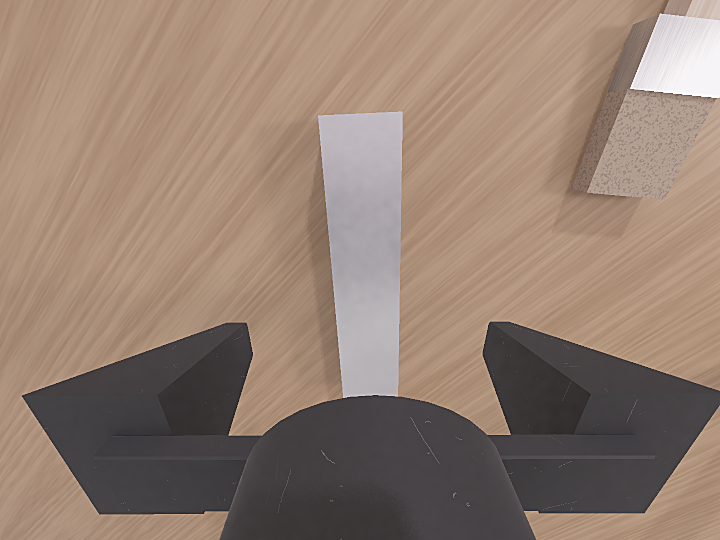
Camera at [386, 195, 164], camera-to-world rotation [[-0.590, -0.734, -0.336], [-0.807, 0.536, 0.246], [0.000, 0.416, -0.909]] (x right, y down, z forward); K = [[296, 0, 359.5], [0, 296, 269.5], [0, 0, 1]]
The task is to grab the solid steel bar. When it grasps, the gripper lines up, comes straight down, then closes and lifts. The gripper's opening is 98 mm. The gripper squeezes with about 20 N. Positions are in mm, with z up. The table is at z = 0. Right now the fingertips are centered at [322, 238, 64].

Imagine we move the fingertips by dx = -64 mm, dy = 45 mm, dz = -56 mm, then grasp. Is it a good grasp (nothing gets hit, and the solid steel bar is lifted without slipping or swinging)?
No
